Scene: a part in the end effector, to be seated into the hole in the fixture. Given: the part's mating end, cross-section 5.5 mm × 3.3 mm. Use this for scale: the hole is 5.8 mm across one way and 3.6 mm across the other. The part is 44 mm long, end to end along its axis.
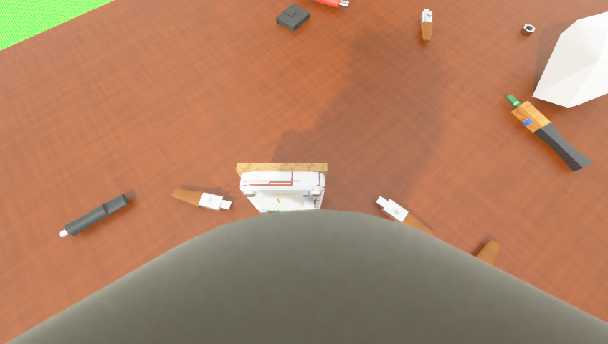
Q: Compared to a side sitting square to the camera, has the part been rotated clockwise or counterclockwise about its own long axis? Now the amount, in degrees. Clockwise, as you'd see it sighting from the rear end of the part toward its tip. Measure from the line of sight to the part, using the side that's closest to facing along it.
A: Hard to tell from this view: somewhere between 43.0° clockwise and 5.0° counterclockwise. A closer look or another angle would help.

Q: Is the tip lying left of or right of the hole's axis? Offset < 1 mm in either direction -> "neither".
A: neither

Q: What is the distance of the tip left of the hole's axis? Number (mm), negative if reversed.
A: 0.0

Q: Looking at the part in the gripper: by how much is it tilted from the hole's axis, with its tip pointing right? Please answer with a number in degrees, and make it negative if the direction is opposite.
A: 0.0

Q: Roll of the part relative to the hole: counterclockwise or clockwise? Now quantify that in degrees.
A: Unclear from this view: probably between 8.0° clockwise and 39.0° counterclockwise. I'd look again from closer, or from another side.

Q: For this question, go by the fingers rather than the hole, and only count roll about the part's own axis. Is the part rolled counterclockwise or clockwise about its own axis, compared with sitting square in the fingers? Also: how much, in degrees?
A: Can't tell exactly from this view: somewhere between 34.0° clockwise and 13.0° counterclockwise. A closer look or another angle would help.

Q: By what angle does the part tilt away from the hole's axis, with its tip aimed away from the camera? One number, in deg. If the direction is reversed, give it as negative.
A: 0.0

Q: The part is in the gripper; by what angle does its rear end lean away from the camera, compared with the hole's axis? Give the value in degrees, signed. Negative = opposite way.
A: 0.0

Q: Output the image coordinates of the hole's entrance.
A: [308, 196]

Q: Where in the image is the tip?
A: [308, 198]

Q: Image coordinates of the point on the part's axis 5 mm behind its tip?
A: [308, 207]

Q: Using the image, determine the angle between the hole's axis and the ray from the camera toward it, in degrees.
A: 73.8

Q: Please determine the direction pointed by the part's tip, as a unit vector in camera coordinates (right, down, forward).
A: [0.00, -0.93, 0.37]

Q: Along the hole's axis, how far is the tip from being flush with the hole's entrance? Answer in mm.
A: 1.4 mm

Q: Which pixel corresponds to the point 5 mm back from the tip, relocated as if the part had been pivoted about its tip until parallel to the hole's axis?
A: [308, 207]

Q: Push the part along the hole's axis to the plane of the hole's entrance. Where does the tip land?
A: [308, 196]

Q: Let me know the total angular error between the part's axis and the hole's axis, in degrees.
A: 0.0
